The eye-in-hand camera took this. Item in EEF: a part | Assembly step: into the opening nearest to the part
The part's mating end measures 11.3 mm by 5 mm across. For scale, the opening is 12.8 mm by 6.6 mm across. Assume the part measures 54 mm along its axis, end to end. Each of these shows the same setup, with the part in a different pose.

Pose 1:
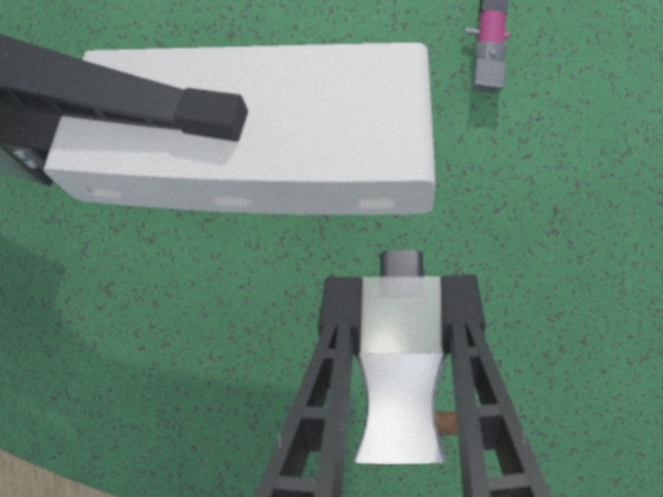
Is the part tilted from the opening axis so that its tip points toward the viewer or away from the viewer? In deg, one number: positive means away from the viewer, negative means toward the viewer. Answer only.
2

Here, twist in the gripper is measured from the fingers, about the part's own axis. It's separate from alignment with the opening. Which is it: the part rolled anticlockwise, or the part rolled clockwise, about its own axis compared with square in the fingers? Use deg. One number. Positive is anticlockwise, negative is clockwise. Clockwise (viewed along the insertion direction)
0
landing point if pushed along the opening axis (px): (400, 194)

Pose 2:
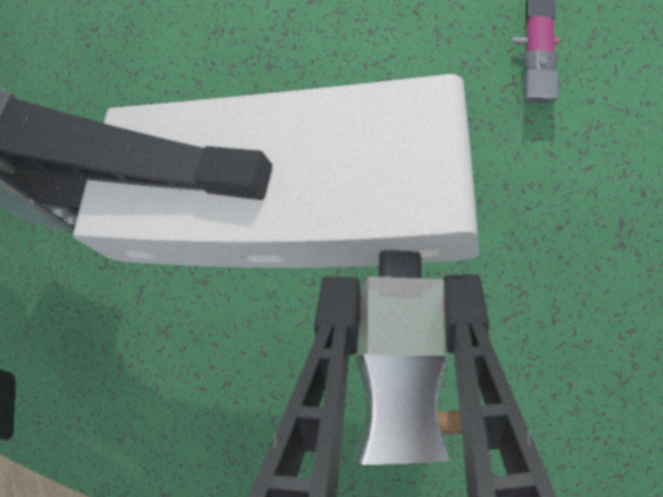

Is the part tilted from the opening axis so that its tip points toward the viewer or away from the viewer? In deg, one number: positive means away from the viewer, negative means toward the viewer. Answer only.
0

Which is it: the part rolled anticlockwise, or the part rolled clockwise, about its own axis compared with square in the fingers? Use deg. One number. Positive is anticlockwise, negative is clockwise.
-14
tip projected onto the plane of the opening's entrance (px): (400, 252)

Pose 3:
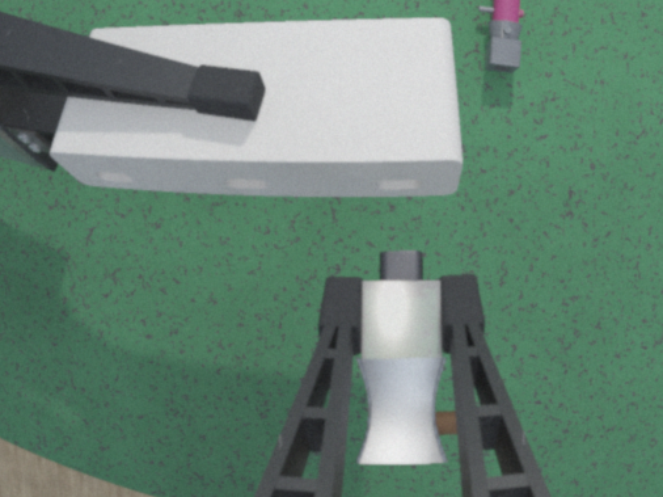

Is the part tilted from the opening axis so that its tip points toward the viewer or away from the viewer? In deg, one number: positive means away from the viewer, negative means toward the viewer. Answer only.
-3

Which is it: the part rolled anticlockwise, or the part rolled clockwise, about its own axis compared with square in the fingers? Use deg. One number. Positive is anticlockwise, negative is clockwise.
0
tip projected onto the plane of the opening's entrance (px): (400, 184)

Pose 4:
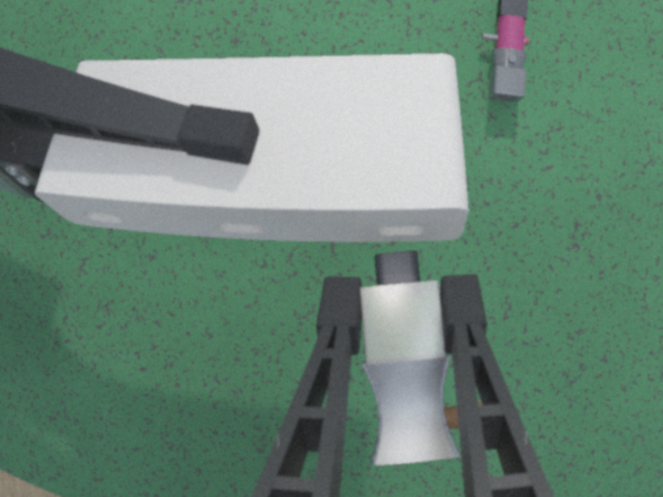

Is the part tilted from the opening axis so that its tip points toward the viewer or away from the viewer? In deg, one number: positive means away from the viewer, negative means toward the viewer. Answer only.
-11

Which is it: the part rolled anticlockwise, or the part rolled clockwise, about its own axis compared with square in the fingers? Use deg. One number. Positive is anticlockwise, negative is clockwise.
0
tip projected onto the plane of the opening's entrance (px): (395, 232)
